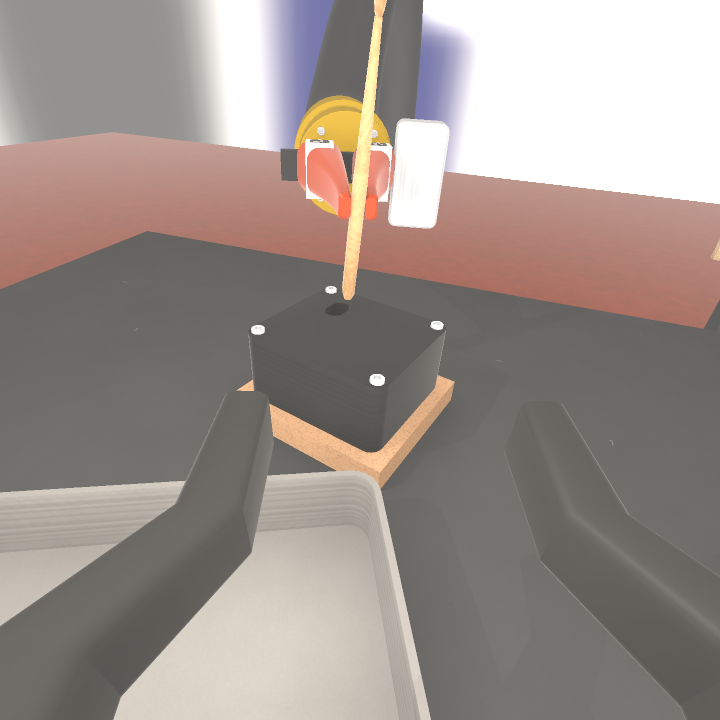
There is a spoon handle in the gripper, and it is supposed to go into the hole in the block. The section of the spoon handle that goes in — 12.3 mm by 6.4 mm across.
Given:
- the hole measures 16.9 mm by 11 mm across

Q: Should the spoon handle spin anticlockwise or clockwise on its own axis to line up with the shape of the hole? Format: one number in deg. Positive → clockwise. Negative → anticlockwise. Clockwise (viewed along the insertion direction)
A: 38

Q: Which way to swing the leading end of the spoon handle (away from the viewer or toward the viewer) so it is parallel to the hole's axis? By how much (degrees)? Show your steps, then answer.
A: If it were straight, the spoon handle would be seen about 65° from end-on
It's seen about 61° from end-on
Its upper end leans 65 - 61 = 4° toward the viewer, so its leading end points away from the viewer
Answer: toward, 4°

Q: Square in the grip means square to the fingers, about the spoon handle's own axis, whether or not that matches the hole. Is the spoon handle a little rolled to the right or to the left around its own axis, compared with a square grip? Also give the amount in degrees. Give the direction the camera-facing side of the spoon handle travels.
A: 0°

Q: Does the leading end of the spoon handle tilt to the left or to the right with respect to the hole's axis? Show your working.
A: Leading end at [347, 296]
50 mm back along its center line: [357, 206]
If it were straight, that would be at [351, 203]
The difference has a component of 5.8 px to the right
At about 2.05 px/mm, that's 5.8 / 2.05 = 2.8 mm
Its upper end leans asin(2.8 / 50) = 3° that way, so its leading end points to the left
Answer: left

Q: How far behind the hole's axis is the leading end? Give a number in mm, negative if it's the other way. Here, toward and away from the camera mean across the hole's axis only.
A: 1.7

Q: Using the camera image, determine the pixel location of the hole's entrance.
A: [337, 309]

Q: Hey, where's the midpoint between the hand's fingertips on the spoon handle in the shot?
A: [358, 207]

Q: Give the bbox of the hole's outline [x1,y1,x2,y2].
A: [324, 302, 350, 315]

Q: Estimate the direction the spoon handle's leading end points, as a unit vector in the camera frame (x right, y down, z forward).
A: [-0.11, 0.79, 0.60]

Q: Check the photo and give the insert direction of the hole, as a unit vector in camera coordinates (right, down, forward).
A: [-0.06, 0.83, 0.55]

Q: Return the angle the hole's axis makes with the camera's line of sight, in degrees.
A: 63°

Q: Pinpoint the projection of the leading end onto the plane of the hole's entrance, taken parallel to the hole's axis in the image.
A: [346, 308]

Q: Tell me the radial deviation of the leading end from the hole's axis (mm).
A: 5.6 mm
